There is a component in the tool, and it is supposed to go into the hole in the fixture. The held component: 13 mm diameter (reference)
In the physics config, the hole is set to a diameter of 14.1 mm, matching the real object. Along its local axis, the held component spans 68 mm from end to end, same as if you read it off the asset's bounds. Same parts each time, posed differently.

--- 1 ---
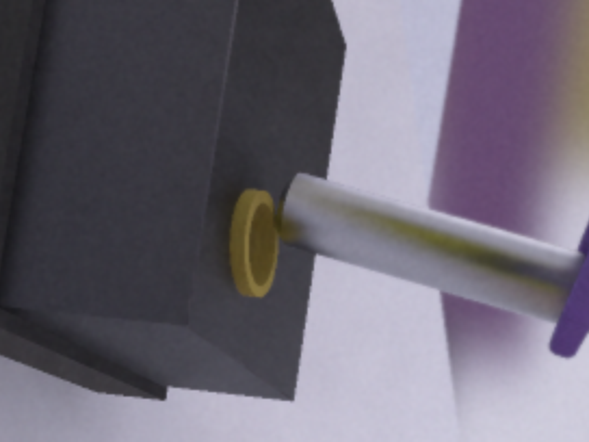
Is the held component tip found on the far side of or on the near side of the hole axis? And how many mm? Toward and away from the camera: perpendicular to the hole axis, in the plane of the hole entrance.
8.7 mm to the far side
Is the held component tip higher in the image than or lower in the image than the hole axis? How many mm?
6.8 mm higher
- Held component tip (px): (286, 207)
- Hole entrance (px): (262, 245)

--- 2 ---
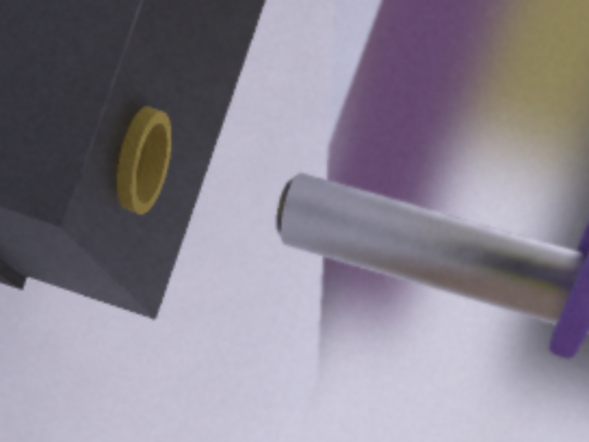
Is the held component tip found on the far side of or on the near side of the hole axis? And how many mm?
1.6 mm to the far side
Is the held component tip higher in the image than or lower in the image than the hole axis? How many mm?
0.6 mm higher
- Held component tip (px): (286, 207)
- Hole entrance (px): (152, 164)

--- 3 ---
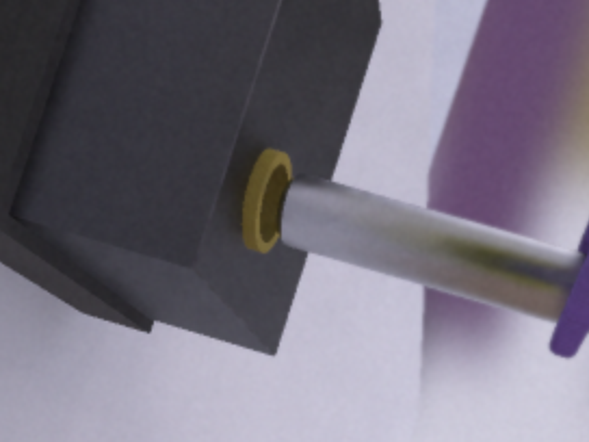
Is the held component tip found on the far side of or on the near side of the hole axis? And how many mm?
0.0 mm
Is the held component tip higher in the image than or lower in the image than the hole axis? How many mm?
0.0 mm
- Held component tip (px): (286, 207)
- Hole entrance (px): (274, 203)

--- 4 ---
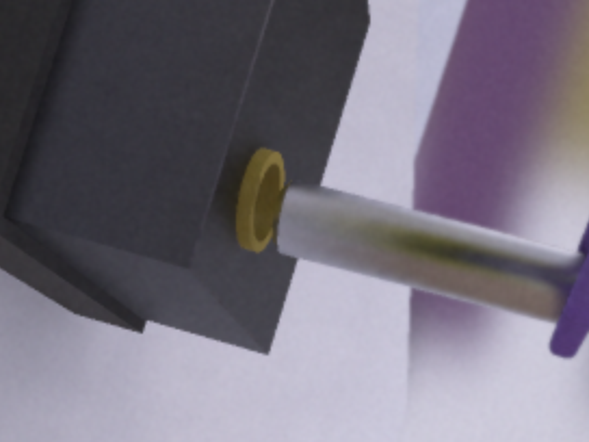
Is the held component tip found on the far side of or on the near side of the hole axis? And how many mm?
4.1 mm to the near side
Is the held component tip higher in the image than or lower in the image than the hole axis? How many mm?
1.4 mm lower
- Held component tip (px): (280, 214)
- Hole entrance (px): (267, 203)

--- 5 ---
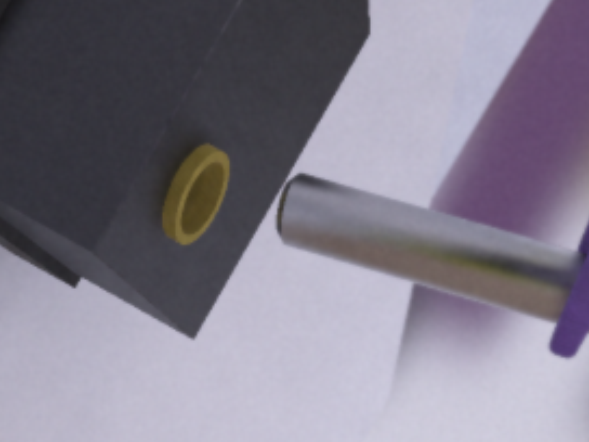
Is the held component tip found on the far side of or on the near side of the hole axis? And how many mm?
2.5 mm to the far side
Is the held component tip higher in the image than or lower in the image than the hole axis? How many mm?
5.9 mm higher
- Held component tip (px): (286, 207)
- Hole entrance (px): (203, 199)

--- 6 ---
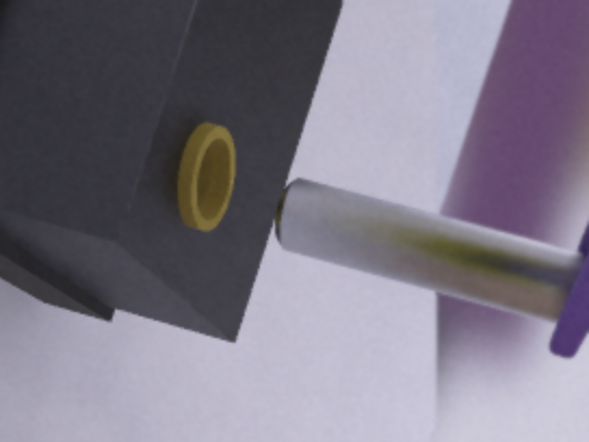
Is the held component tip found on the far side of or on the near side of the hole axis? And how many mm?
4.4 mm to the far side
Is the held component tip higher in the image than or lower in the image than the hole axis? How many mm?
2.2 mm lower
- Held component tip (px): (284, 212)
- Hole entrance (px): (214, 180)
